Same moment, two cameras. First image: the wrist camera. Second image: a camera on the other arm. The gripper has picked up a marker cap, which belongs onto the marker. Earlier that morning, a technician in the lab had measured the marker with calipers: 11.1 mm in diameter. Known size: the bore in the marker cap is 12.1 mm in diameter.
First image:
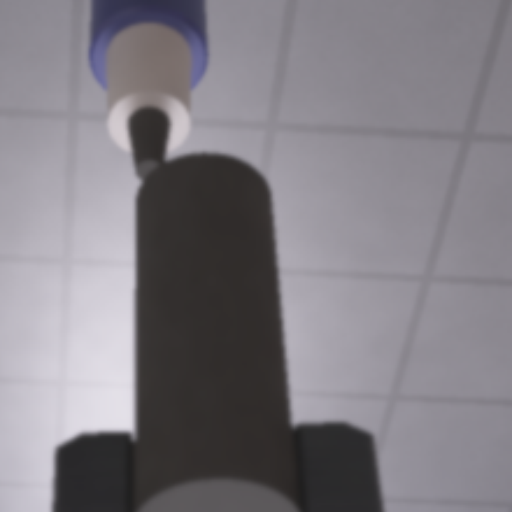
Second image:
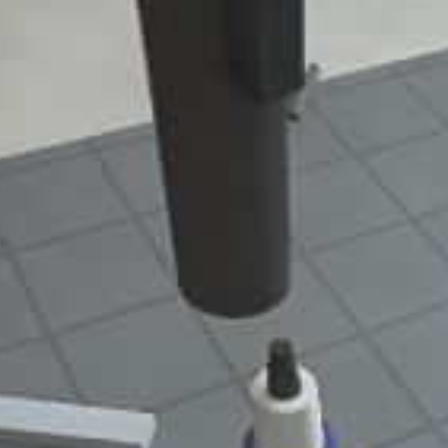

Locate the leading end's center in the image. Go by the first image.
(203, 201)

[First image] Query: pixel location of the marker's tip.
(149, 171)

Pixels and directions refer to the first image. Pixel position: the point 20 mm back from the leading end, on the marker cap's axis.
(209, 336)

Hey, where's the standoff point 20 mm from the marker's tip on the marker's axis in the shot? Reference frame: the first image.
(150, 290)

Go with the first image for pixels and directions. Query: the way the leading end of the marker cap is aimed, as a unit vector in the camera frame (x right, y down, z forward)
[0.00, -0.74, 0.68]

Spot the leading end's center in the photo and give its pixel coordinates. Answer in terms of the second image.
(235, 282)

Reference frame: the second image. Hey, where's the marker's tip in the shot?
(280, 346)

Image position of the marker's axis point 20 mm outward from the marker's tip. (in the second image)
(269, 235)

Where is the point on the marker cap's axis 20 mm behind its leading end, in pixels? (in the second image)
(224, 154)

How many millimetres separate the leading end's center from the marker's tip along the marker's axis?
8.9 mm

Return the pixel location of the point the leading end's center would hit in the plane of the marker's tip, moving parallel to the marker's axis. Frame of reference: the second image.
(241, 328)

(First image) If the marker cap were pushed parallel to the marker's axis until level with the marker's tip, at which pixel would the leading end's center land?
(201, 151)

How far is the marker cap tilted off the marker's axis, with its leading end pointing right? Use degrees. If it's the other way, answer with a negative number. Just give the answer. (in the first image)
0

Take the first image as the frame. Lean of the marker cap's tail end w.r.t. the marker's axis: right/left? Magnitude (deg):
0°

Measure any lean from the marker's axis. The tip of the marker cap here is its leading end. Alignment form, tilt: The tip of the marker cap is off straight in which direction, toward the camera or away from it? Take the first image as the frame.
The tip is off straight by 3° toward the camera.

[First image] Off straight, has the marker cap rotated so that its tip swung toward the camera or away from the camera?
Toward the camera

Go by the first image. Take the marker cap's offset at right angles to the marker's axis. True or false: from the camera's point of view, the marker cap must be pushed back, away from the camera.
True

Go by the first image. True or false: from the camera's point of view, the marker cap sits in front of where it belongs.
True

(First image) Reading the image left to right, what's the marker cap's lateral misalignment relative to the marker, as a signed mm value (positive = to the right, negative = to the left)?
+6.1 mm
